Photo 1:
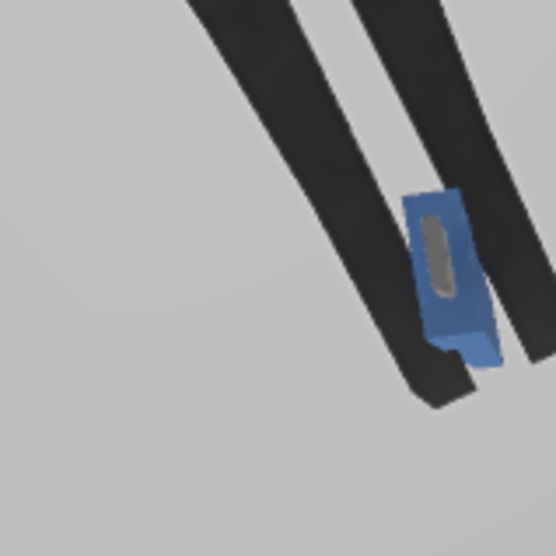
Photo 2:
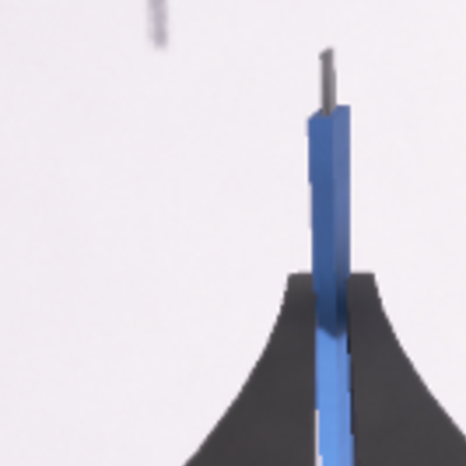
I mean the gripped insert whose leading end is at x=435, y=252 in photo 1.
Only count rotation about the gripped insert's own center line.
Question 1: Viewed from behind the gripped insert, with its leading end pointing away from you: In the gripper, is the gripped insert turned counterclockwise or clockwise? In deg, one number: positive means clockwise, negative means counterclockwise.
-17
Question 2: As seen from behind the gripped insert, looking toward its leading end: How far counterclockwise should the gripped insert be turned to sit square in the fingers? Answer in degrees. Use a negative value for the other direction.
-17
